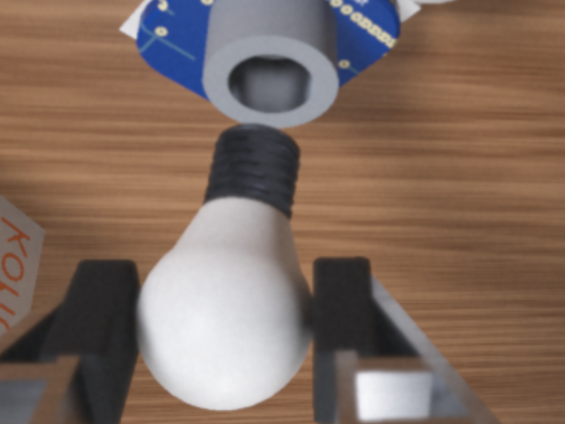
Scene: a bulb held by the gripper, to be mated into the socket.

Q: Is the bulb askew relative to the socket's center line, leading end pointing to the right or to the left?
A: right
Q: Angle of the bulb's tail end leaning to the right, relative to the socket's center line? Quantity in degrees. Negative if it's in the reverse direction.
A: -6
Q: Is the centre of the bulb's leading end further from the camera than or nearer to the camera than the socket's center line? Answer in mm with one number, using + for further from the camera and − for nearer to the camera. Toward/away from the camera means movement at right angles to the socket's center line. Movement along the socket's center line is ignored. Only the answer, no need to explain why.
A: -2.5
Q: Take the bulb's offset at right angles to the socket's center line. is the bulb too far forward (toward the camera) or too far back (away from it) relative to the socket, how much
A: too far forward, 2.5 mm
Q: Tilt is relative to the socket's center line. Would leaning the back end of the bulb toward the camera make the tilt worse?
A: No
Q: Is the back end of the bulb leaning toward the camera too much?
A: No
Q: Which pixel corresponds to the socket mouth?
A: (271, 85)
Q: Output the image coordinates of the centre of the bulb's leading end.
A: (259, 147)
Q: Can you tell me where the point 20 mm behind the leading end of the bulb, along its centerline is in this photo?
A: (234, 278)
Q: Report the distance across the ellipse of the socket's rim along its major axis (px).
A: 87
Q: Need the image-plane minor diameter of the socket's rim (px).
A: 59
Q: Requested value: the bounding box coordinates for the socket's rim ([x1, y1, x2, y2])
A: [227, 54, 314, 113]
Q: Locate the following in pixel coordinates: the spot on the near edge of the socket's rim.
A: (272, 54)
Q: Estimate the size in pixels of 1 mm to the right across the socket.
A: 6.6
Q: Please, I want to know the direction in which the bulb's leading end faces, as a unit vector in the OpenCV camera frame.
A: [0.09, -0.84, 0.53]
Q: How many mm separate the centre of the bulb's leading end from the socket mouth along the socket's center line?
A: 14.0 mm
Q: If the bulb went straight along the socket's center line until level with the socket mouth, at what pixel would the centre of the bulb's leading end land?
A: (263, 73)
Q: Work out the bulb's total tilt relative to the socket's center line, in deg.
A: 7
